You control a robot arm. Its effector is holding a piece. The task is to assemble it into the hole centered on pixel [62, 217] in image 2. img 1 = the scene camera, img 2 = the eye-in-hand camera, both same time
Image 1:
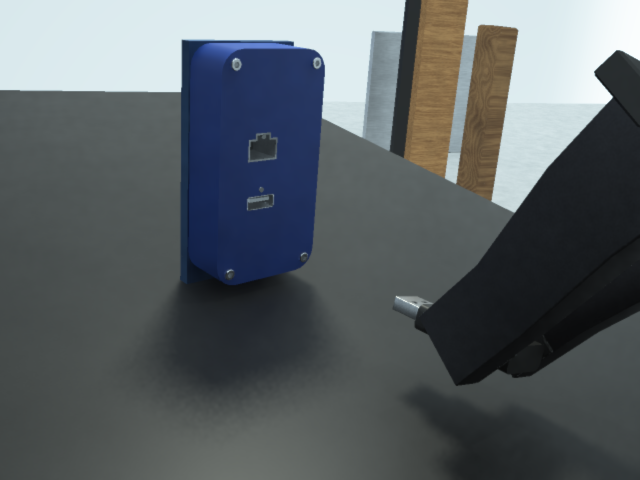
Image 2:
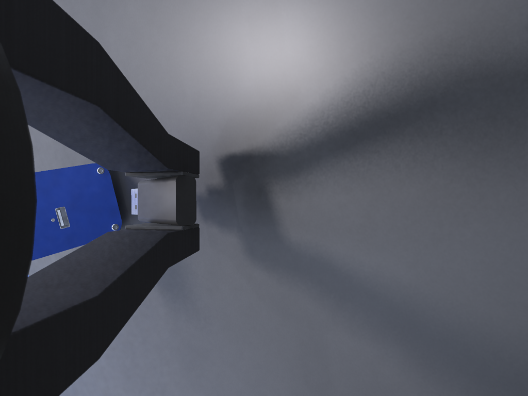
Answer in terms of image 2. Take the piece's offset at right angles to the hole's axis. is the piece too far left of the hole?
no
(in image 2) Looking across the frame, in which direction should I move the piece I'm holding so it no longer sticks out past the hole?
To the left.
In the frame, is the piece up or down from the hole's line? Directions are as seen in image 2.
It's up from the line in the frame.
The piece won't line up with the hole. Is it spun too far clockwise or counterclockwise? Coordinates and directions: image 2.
It's spun 13.6° too far clockwise.
